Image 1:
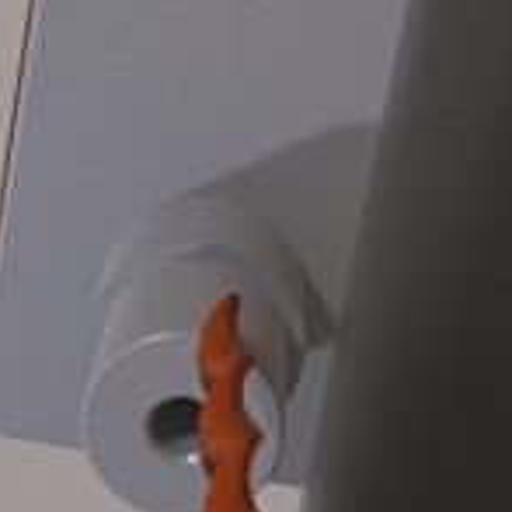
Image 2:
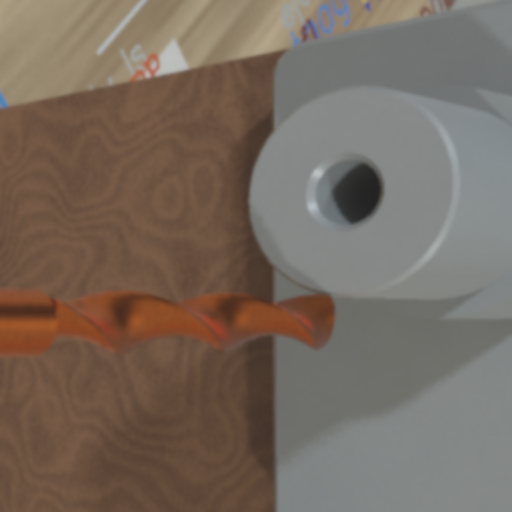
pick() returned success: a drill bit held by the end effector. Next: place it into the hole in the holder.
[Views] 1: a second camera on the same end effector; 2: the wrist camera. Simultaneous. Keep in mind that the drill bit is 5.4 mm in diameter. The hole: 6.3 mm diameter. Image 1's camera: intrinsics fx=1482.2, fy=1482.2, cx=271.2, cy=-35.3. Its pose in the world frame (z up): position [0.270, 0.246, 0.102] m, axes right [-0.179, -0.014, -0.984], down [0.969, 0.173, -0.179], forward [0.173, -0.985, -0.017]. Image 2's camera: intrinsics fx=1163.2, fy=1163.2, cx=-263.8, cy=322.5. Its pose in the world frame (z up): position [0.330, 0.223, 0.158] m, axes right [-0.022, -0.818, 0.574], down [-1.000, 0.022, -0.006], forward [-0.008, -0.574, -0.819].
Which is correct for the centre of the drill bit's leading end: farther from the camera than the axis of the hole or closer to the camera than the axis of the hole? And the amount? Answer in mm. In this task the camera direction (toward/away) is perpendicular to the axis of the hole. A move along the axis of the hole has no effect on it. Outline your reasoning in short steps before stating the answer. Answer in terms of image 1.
Image 1: leading end at (224, 317), hole at (182, 429)
Image 2: leading end at (322, 322), hole at (344, 192)
Let g be the gap along the axis, d the offset away from image 1's camera, and s the offset to the right in image 1
s ≈ 2.6 mm
In image 1 it looks -10.7 mm out along the axis: 0.48 g + 0.88 d - 0.02 s = -10.7
In image 2 it looks 12.6 mm across the axis (down is positive): -0.97 d + 0.26 s = 12.6
Solving: g = 0.4 mm, d = -12.3 mm
Answer: closer, 12.3 mm
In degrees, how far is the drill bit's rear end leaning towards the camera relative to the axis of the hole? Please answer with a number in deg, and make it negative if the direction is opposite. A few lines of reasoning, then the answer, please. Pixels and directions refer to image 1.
If it were straight, the drill bit would be seen about 25° from end-on
It's seen about 25° from end-on
Its rear end leans 25 - 25 = 0°
Answer: 0
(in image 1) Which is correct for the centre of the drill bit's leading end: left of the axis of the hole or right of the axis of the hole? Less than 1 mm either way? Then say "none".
right
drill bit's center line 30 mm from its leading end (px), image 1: (234, 490)
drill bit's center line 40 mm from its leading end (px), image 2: (17, 322)
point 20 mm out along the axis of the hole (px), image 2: (222, 176)
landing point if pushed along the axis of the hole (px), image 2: (323, 322)
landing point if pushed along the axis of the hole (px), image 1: (225, 316)
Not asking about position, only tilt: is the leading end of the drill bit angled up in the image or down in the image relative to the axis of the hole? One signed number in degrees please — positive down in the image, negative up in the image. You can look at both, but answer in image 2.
-1
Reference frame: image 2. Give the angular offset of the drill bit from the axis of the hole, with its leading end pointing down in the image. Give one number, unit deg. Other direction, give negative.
-1
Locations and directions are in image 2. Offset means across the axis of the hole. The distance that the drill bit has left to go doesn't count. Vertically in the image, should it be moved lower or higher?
Higher
